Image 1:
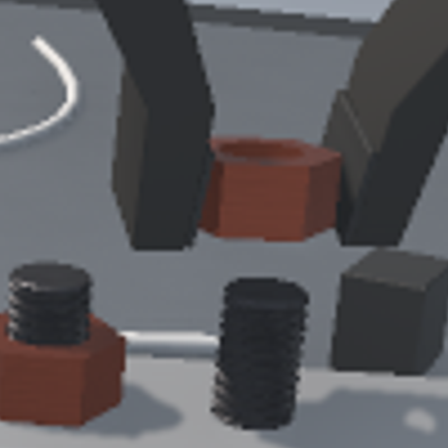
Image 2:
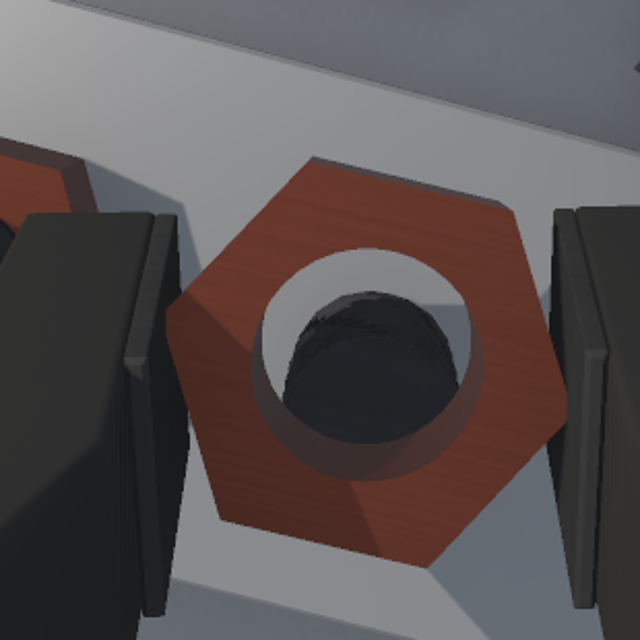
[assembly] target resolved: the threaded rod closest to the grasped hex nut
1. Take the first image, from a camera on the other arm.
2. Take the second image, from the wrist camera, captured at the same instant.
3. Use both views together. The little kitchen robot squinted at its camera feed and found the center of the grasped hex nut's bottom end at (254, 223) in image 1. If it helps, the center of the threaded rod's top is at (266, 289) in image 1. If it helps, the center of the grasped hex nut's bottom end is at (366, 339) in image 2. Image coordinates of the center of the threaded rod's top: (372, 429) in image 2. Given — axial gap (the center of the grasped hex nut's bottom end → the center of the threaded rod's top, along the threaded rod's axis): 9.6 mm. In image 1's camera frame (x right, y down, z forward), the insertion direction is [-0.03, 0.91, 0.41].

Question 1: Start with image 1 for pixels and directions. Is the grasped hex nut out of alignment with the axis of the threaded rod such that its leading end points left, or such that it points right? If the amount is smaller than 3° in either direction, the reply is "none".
none

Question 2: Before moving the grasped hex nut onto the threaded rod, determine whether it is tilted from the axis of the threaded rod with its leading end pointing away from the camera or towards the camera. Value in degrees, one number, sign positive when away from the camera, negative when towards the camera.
-3

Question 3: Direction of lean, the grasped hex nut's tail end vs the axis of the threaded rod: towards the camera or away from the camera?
away

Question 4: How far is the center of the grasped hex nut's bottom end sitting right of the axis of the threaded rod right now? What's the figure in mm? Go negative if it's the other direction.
-3.6

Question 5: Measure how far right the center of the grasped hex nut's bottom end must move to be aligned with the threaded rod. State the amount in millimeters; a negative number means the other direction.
3.6

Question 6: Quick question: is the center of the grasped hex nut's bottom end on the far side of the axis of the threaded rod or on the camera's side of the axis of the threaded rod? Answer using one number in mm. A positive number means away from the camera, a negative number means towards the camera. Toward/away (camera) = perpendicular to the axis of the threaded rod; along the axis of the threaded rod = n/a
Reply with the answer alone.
8.6

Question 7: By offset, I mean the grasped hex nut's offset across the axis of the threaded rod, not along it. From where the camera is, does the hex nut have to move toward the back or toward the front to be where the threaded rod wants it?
front

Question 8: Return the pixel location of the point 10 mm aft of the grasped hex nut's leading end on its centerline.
(259, 170)

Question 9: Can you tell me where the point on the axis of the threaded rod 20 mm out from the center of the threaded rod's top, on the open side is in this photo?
(279, 182)

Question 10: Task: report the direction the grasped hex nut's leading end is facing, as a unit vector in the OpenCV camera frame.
[-0.03, 0.93, 0.37]

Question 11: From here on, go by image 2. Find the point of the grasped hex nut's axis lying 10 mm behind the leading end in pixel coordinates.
(367, 357)

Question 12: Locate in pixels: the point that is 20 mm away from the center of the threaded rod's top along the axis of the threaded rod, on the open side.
(374, 495)

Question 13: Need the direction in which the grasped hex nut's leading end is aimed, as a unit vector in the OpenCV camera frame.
[-0.03, 0.01, 1.00]

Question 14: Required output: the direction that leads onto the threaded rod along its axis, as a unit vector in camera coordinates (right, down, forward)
[-0.03, -0.04, 1.00]

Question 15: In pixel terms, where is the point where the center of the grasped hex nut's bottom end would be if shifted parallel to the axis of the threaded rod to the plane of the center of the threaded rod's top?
(366, 317)

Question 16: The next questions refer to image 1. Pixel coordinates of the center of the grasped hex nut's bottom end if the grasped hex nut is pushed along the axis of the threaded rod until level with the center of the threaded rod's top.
(248, 273)

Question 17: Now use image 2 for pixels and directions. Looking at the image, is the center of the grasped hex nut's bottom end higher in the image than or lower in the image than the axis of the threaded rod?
higher
